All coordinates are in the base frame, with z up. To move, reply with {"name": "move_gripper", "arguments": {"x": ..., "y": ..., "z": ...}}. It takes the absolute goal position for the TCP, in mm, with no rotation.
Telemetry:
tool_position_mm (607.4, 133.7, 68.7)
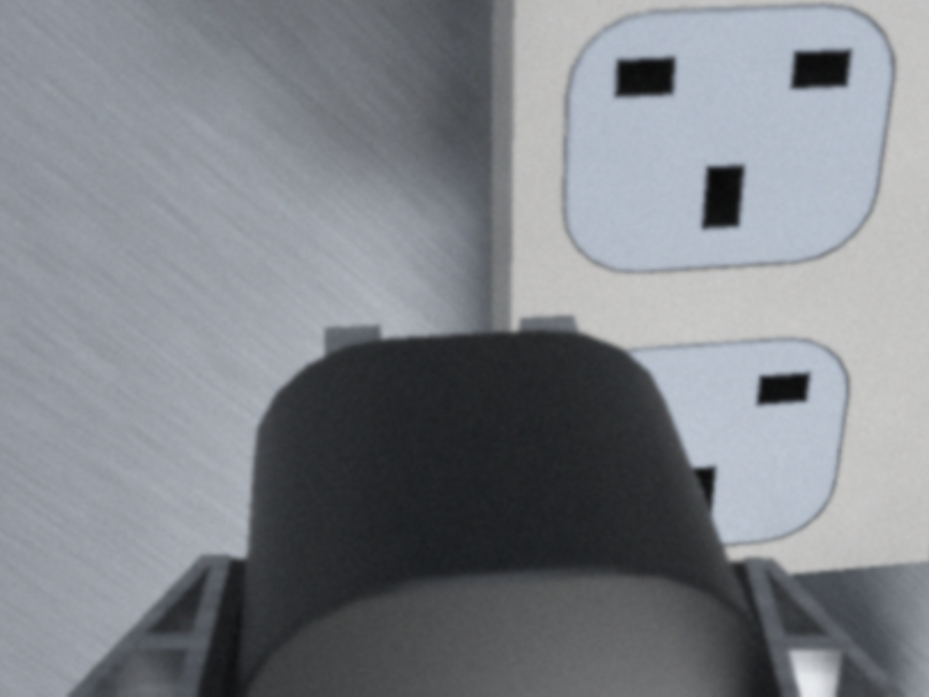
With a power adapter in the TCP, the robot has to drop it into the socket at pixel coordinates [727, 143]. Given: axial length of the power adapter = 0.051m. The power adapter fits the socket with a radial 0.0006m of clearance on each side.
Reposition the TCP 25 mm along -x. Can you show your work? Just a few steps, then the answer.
Now at (607.4, 133.7, 68.7)
Move by (-25.0, 0.0, 0.0)
x: 607.4 - 25.0 = 582.4
y: 133.7 + 0.0 = 133.7
z: 68.7 + 0.0 = 68.7
Answer: {"name": "move_gripper", "arguments": {"x": 582.4, "y": 133.7, "z": 68.7}}
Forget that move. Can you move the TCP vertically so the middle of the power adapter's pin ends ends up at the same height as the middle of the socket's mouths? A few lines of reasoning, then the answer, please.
Now at (607.4, 133.7, 68.7)
Move by (0.0, 0.0, -17.7)
x: 607.4 + 0.0 = 607.4
y: 133.7 + 0.0 = 133.7
z: 68.7 - 17.7 = 51.0
Answer: {"name": "move_gripper", "arguments": {"x": 607.4, "y": 133.7, "z": 51.0}}
